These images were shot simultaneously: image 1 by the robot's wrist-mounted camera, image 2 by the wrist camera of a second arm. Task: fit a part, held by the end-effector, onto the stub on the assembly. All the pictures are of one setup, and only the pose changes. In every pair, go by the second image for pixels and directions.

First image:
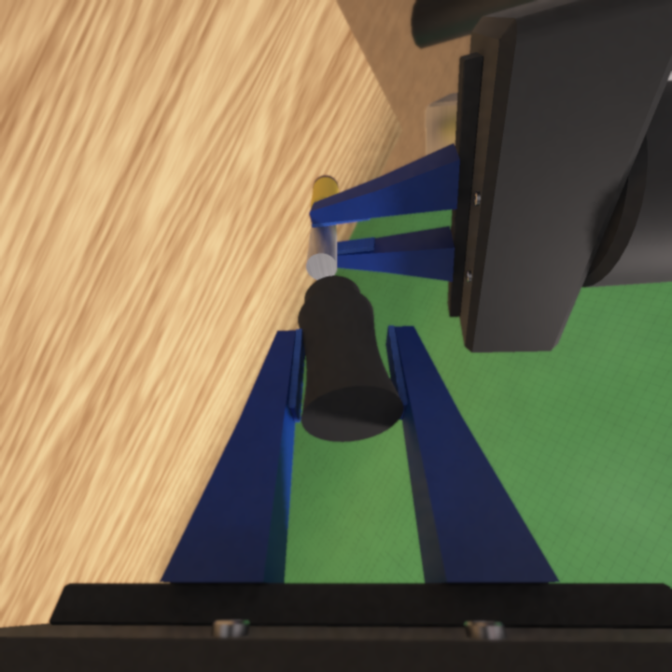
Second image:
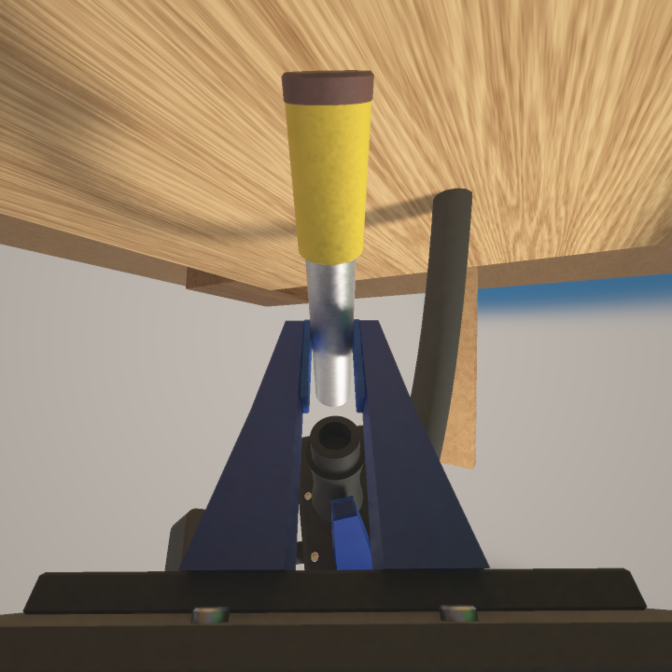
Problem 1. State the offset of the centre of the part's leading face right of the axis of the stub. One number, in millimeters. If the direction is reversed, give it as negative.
+0.6
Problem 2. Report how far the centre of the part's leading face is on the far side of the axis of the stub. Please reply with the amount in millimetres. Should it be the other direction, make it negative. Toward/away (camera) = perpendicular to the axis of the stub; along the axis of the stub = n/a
-5.0
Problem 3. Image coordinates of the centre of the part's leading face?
(335, 435)
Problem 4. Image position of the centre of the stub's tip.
(333, 392)

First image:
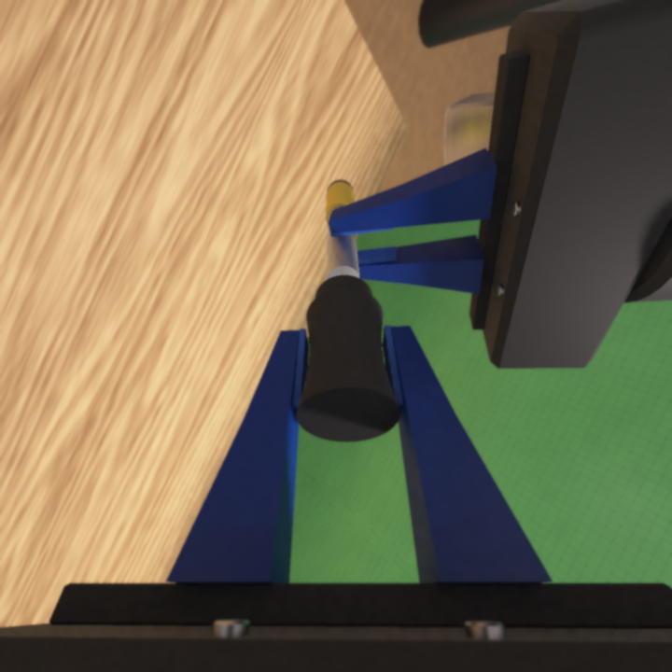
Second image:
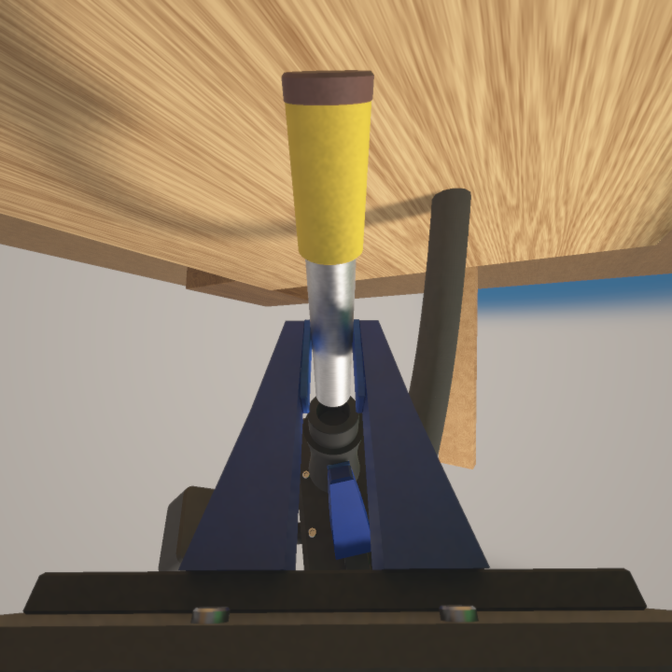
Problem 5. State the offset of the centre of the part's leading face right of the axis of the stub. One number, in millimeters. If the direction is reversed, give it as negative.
0.0
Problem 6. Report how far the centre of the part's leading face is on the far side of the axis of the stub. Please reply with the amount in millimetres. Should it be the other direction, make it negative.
0.0
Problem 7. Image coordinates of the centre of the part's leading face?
(333, 410)
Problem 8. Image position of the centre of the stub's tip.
(333, 392)

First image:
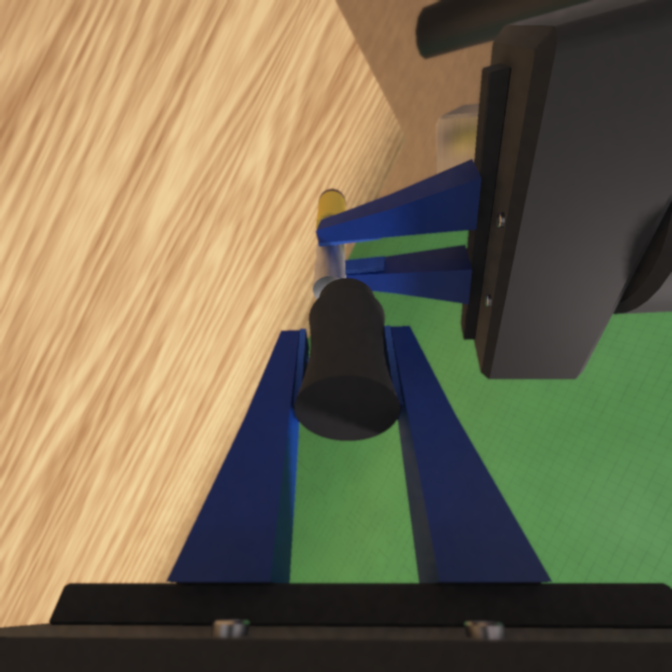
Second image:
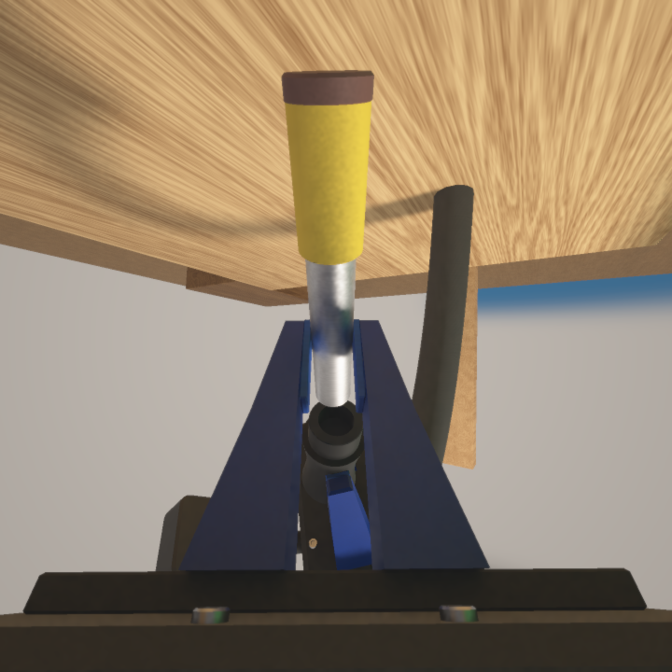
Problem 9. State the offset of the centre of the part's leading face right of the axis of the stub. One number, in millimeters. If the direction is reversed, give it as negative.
+1.2
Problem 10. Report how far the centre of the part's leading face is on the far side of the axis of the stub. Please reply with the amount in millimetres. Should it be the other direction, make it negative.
-6.8
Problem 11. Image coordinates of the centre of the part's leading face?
(336, 419)
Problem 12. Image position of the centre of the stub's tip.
(333, 392)

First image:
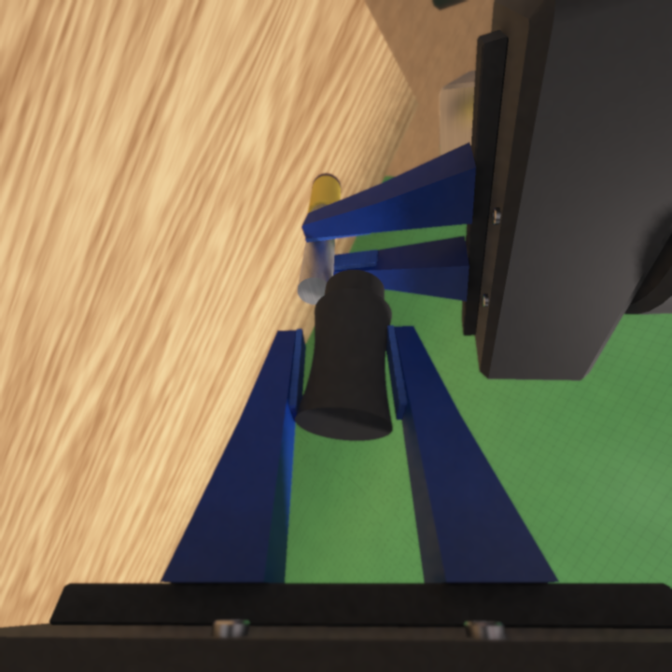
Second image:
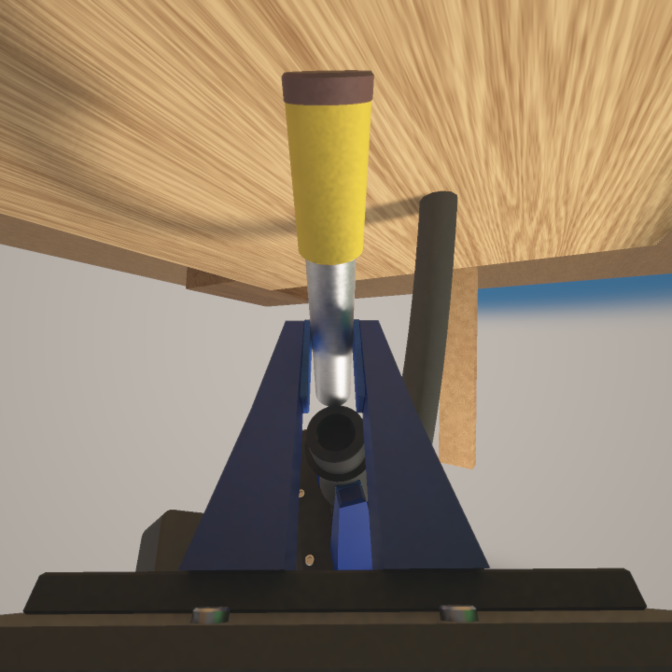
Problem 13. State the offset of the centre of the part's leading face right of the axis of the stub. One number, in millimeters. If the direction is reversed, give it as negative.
+0.8
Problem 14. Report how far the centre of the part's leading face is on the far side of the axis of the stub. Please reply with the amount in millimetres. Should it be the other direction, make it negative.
-15.7
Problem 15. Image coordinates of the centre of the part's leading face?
(335, 431)
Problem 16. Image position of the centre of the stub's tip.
(333, 392)
